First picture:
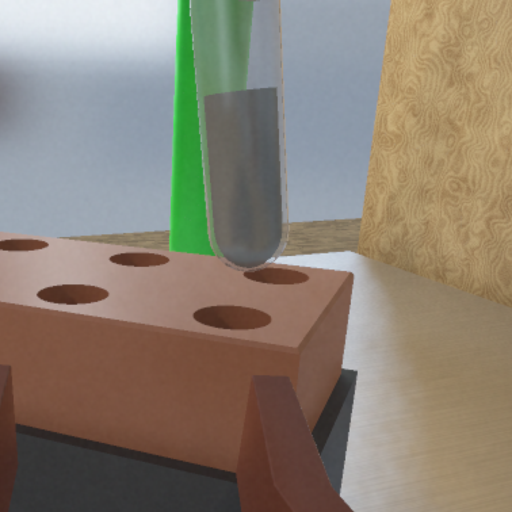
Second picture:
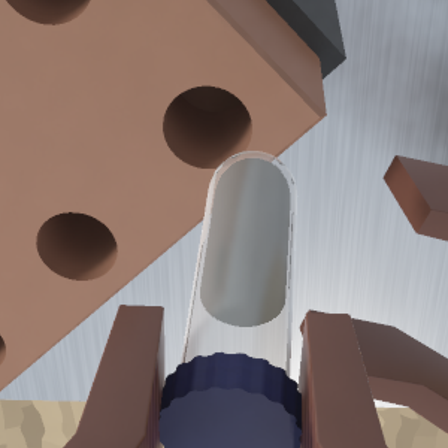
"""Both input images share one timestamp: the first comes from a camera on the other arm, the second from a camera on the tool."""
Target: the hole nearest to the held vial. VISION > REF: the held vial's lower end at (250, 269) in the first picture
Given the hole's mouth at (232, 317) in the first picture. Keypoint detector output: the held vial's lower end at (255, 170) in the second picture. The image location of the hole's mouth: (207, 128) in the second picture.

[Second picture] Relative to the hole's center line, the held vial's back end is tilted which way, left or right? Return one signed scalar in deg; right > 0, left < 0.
-2

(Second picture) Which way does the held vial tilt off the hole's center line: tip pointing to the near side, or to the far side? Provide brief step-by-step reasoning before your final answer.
Tip at (255, 170)
50 mm back along its center line: (237, 350)
If it were straight, that would be at (252, 321)
The difference has a component of 31.4 px to the far side
At about 4.87 px/mm, that's 31.4 / 4.87 = 6.4 mm
Its back end leans asin(6.4 / 50) = 7° that way, so its tip points to the near side
Answer: Near side

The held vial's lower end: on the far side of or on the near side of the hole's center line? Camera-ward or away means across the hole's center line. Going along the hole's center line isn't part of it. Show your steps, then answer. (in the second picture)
The second picture: tip at (255, 170), hole at (207, 128)
The first picture: tip at (250, 269), hole at (232, 317)
Let g be the gap along the axis, d the offset away from the second picture's camera, and s the offset to the right in the second picture
s ≈ 10.6 mm
In the second picture it looks 7.0 mm out along the axis: 0.43 g + 0.9 d - 0.06 s = 7.0
In the first picture it looks 10.8 mm out along the axis: 0.95 g - 0.13 d - 0.27 s = 10.8
Solving: g = 14.6 mm, d = 1.5 mm
Answer: Far side
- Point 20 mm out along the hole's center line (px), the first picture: (237, 235)
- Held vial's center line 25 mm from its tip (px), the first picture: (243, 154)
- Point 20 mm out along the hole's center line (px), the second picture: (202, 173)
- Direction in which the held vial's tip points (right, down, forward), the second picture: [0.07, -0.71, 0.70]
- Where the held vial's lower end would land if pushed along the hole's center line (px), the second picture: (256, 138)
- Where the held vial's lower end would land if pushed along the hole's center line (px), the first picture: (245, 331)
